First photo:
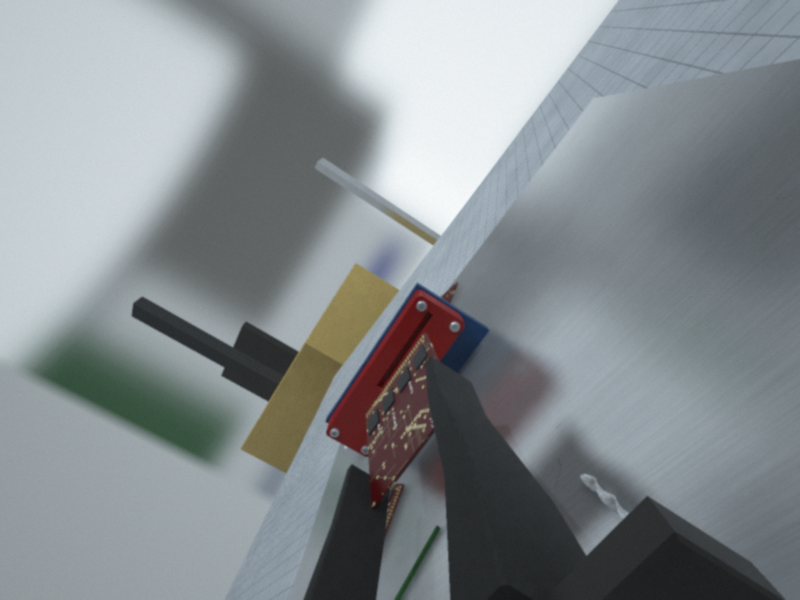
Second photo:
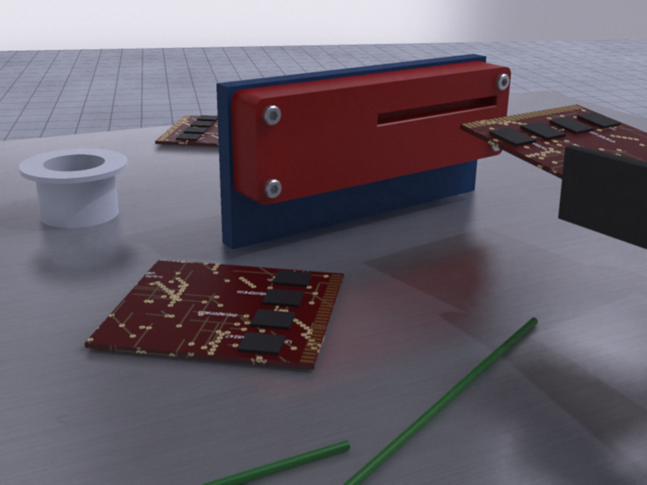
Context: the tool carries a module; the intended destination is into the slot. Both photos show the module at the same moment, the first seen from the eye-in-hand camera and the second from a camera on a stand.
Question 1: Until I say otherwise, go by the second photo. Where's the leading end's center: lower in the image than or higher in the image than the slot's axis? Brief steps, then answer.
Leading end at (521, 115), slot at (440, 109)
Gap along the axis ≈ 38.6 mm
Pushed straight in, it lands at (441, 95)
Its miss has a component of 14.3 px toward the top of the picture
Scale that way ≈ 2.76 px/mm
Offset = 14.3 / 2.76 = 5.2 mm
Answer: higher

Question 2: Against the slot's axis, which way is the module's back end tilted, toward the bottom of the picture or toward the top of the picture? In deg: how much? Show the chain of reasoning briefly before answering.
Leading end at (521, 115)
30 mm back along its center line: (594, 148)
If it were straight, that would be at (596, 135)
The difference has a component of 13.2 px toward the bottom of the picture
At about 3.35 px/mm, that's 13.2 / 3.35 = 3.9 mm
Its back end leans asin(3.9 / 30) = 7° that way, so its leading end points toward the top of the picture
Answer: down, 7°

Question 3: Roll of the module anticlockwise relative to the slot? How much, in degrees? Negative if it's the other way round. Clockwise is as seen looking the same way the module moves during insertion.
-1

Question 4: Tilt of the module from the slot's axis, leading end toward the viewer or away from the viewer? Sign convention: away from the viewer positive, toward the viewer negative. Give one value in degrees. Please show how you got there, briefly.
If it were straight, the module would be seen about 51° from end-on
It's seen about 54° from end-on
Its back end leans 54 - 51 = 3° away from the viewer, so its leading end points toward the viewer
Answer: -3

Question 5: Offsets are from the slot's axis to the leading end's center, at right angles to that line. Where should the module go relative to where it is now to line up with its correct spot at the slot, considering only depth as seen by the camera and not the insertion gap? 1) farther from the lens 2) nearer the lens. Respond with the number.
1

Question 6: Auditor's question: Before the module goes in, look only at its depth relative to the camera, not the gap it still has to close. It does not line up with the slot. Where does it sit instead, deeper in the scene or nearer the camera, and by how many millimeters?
Nearer the camera, 1.9 mm
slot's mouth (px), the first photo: (404, 351)
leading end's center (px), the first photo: (395, 375)
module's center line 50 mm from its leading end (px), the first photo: (408, 436)
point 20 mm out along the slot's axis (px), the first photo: (404, 365)
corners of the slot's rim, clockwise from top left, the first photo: (427, 312), (433, 315), (381, 388), (376, 385)
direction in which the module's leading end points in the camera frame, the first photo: [-0.12, -0.33, 0.94]
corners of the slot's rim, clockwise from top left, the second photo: (378, 114), (497, 95), (496, 105), (378, 125)
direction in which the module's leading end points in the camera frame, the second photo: [-0.58, -0.44, 0.69]
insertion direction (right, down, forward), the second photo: [-0.58, -0.32, 0.75]
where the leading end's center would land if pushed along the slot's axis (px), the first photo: (396, 347)
